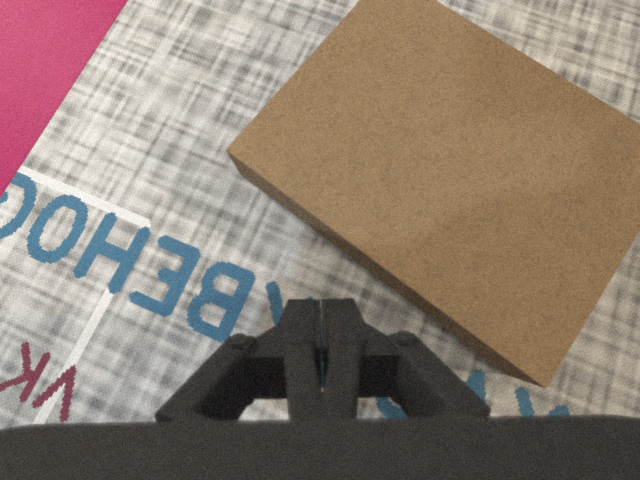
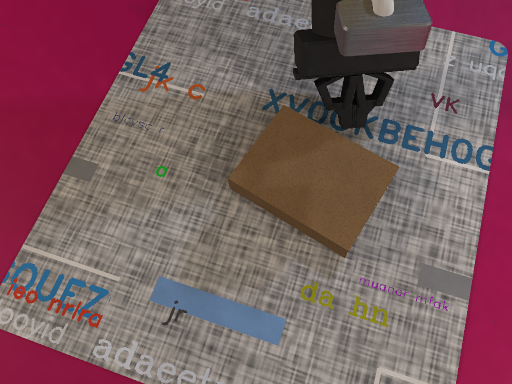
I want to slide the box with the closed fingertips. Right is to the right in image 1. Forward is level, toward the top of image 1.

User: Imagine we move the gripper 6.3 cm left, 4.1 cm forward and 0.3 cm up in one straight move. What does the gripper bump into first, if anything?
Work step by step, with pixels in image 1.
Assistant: Path of the gripper's tip: (321, 317) to (145, 199)
Height above the table: 0.7 cm to 1.0 cm
Nothing is in the way.
Answer: Nothing
